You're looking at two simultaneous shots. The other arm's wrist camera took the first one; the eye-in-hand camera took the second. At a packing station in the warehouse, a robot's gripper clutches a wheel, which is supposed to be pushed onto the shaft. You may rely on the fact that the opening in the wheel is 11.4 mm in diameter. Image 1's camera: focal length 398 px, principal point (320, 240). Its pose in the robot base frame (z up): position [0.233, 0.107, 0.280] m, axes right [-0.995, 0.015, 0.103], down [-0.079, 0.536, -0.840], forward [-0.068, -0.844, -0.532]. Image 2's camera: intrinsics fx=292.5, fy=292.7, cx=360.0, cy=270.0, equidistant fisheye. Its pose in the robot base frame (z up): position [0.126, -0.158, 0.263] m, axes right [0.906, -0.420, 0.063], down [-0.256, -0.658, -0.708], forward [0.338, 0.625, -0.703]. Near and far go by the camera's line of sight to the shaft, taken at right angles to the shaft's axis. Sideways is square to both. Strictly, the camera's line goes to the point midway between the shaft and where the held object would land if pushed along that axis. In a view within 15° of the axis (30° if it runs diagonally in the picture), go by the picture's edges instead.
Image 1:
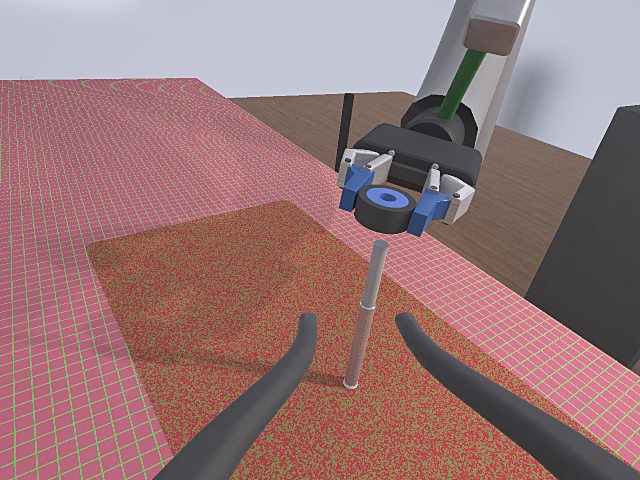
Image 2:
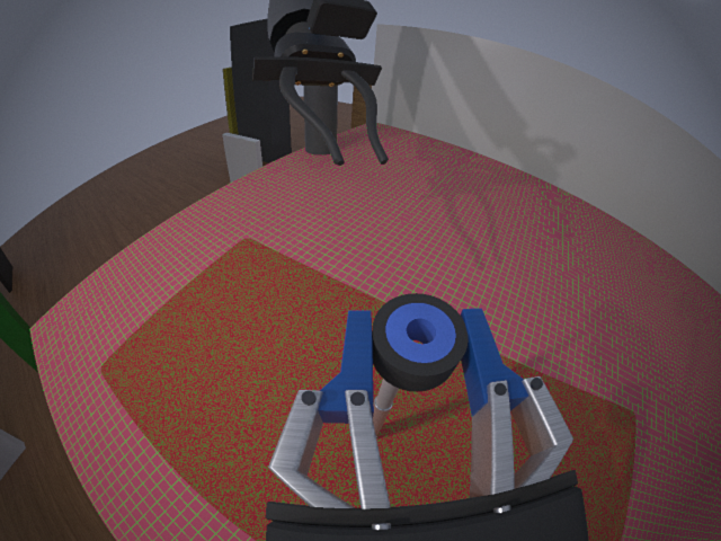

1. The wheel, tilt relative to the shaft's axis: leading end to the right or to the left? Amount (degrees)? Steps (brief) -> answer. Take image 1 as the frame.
Leading end at (381, 219)
10 mm back along its center line: (385, 206)
If it were straight, that would be at (384, 205)
The difference has a component of 0.7 px to the right
At about 1.6 px/mm, that's 0.7 / 1.6 = 0.4 mm
Its tail end leans asin(0.4 / 10) = 2° that way, so its leading end points to the left
Answer: Left, 2 deg
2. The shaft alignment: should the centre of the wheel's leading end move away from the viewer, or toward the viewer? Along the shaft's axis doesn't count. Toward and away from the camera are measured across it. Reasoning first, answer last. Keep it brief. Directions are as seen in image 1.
Image 1: leading end at (381, 219), shaft at (381, 243)
Image 2: leading end at (414, 351), shaft at (398, 364)
Let g be the gap along the axis, d the offset away from image 1's camera, and s the offset to the right in image 1
s ≈ -3.2 mm
In image 1 it looks 15.1 mm out along the axis: 0.86 g + 0.52 d = 15.1
In image 2 it looks 7.1 mm out along the axis: 0.48 g - 0.74 d - 0.47 s = 7.1
Solving: g = 15.9 mm, d = 2.7 mm
Answer: Toward
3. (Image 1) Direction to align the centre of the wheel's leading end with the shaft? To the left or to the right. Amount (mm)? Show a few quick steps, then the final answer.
Leading end at (381, 219), shaft at (381, 243)
Gap along the axis ≈ 16.0 mm
Pushed straight on, it lands at (377, 240)
Its miss has a component of 4.9 px to the left
Scale that way ≈ 1.52 px/mm
Offset = 4.9 / 1.52 = 3.2 mm
Answer: Right, 3.2 mm
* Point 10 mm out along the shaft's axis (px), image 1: (384, 230)
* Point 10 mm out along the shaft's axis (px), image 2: (402, 354)
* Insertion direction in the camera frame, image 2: [-0.06, 0.71, 0.70]
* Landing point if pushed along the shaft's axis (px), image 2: (406, 368)
